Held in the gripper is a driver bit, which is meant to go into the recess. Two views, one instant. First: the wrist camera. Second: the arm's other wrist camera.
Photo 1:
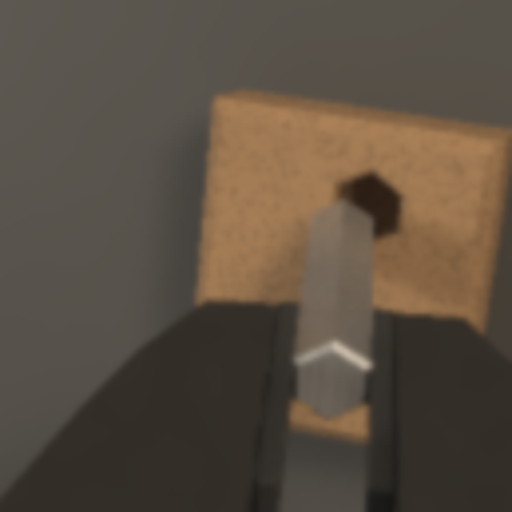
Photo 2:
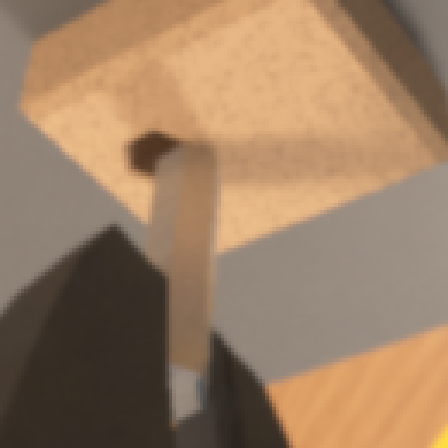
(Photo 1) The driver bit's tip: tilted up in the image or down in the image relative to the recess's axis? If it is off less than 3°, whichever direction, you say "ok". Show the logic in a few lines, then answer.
Tip at (340,230)
30 mm back along its center line: (334,328)
If it were straight, that would be at (279,279)
The difference has a component of 48.4 px down in the image
At about 8.89 px/mm, that's 48.4 / 8.89 = 5.4 mm
Its back end leans asin(5.4 / 30) = 10° that way, so its tip points up in the image
Final answer: up
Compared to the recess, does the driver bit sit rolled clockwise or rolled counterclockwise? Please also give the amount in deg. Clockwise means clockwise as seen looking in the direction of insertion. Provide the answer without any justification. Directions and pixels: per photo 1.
counterclockwise, 2°
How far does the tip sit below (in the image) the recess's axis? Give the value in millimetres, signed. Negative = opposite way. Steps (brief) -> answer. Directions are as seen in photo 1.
Tip at (340,230), recess at (367,209)
Gap along the axis ≈ 1.2 mm
Pushed straight in, it lands at (343,229)
Its miss has a component of 20.2 px down in the image
Scale that way ≈ 7.61 px/mm
Offset = 20.2 / 7.61 = 2.7 mm
Final answer: 2.7
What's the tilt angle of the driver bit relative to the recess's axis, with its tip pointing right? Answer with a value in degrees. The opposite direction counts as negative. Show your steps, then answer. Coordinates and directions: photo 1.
Tip at (340,230)
30 mm back along its center line: (334,328)
If it were straight, that would be at (279,279)
The difference has a component of 52.6 px right
At about 8.86 px/mm, that's 52.6 / 8.86 = 5.9 mm
Its back end leans asin(5.9 / 30) = 11° that way, so its tip points left
Final answer: -11
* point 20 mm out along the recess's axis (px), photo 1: (331,237)
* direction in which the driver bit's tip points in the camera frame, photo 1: [0.02, -0.46, 0.89]
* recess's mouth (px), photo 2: (158,159)
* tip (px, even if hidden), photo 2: (189,170)
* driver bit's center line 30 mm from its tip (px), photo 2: (174,314)
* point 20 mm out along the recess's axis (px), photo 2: (146,280)
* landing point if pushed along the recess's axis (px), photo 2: (190,163)
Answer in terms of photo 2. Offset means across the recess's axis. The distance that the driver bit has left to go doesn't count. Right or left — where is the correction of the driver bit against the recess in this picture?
Left
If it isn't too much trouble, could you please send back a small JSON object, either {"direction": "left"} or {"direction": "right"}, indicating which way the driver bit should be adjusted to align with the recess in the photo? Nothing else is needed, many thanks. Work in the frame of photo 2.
{"direction": "left"}
